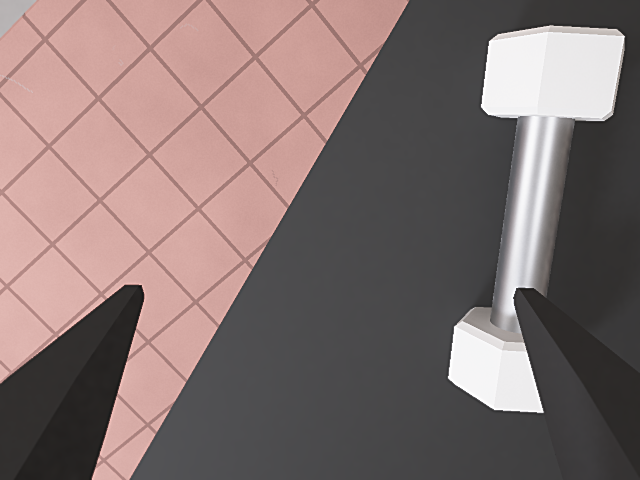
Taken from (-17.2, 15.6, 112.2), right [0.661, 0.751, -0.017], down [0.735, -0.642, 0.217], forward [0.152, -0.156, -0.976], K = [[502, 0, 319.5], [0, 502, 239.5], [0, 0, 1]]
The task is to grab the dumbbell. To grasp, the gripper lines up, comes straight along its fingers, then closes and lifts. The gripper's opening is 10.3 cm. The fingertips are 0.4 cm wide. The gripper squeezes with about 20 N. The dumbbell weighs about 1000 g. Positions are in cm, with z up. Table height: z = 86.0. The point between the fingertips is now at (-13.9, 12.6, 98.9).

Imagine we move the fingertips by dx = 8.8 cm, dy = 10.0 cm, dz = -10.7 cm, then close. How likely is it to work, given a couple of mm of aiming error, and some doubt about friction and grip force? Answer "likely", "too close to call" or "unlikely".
likely

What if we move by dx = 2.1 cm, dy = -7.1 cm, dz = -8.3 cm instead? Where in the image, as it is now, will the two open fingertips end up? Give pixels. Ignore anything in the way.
(135, 361) and (354, 363)

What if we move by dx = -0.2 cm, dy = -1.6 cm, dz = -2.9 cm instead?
(137, 289) and (440, 291)

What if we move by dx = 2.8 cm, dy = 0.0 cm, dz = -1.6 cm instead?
(225, 337) and (549, 340)

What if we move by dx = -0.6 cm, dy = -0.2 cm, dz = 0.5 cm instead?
(114, 281) and (502, 284)

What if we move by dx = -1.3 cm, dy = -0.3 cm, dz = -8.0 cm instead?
(183, 213) and (422, 214)

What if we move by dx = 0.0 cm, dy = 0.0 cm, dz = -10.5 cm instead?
(221, 221) and (435, 222)

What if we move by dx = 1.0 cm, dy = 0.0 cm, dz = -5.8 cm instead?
(215, 262) and (476, 264)
